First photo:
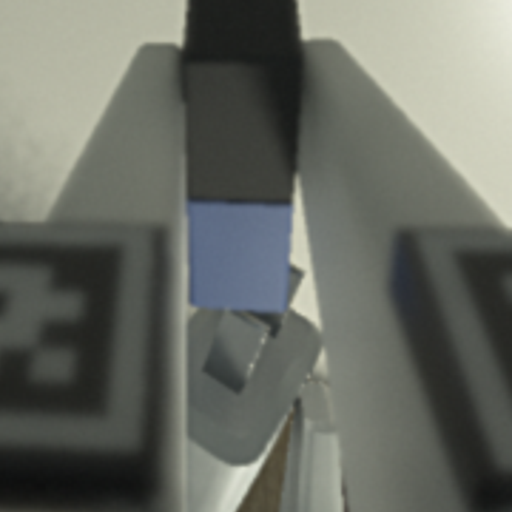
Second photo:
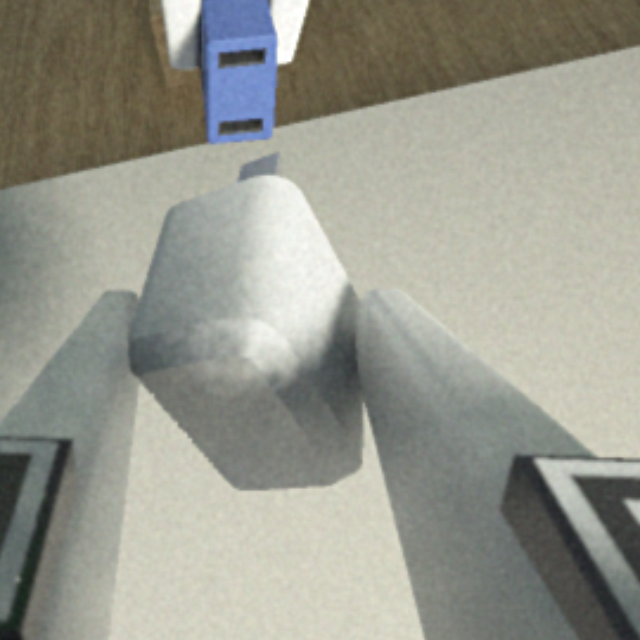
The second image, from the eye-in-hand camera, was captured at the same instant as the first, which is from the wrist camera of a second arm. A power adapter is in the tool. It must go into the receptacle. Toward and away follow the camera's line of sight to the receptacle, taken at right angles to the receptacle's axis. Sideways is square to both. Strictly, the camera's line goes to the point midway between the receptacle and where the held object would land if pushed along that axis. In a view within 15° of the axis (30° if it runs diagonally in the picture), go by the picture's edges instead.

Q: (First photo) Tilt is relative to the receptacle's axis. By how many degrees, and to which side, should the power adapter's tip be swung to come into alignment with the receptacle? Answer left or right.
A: 12.8 degrees, left

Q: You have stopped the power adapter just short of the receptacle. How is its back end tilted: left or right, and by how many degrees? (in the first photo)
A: Left, 12.8°

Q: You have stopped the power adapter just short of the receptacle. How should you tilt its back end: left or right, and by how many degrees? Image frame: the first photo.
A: Right, 12.8°

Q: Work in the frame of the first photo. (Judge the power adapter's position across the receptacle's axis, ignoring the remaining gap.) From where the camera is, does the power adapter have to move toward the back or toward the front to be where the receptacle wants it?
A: front

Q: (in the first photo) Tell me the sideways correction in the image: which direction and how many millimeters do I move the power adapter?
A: Left, 4 mm
